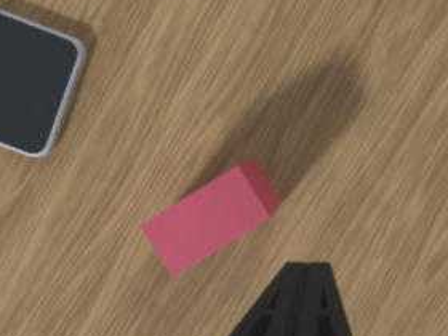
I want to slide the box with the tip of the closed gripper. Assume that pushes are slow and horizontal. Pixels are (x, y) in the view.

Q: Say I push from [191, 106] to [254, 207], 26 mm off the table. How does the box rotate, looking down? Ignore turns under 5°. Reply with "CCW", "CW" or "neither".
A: CW

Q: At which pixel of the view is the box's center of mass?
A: [216, 213]

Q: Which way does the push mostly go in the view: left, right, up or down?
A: down
